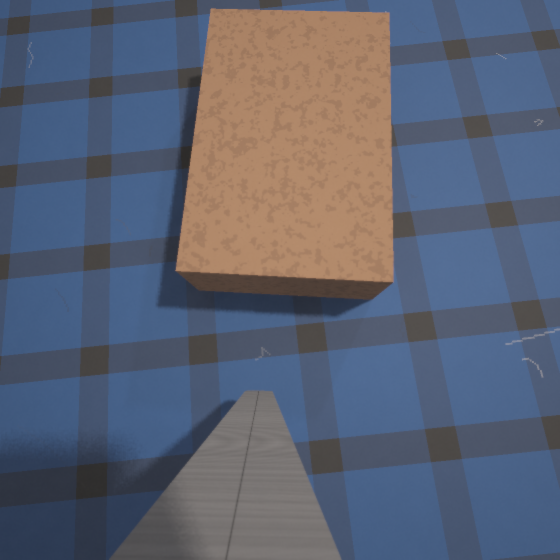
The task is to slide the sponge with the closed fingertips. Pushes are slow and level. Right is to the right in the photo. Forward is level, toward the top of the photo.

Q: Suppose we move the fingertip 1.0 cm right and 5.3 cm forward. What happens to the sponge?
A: It slides along with almost no turn.
